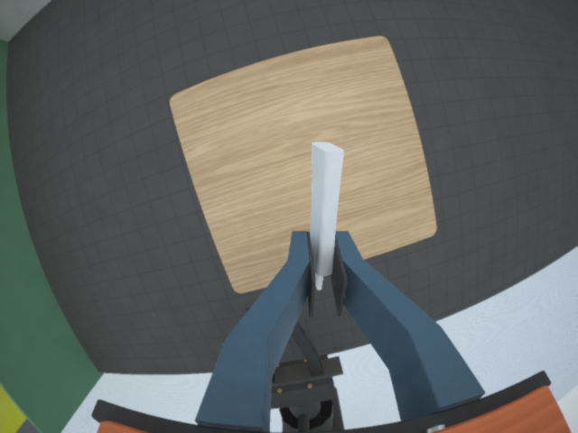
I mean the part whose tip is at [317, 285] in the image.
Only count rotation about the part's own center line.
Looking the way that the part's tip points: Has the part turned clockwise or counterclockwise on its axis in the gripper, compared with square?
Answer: Counterclockwise
